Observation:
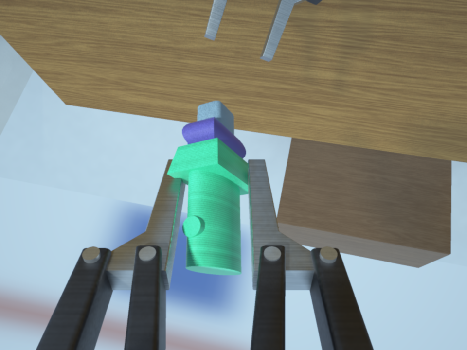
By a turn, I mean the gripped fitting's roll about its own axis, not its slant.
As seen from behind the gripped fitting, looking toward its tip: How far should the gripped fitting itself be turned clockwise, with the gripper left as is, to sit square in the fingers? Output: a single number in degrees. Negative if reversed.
26
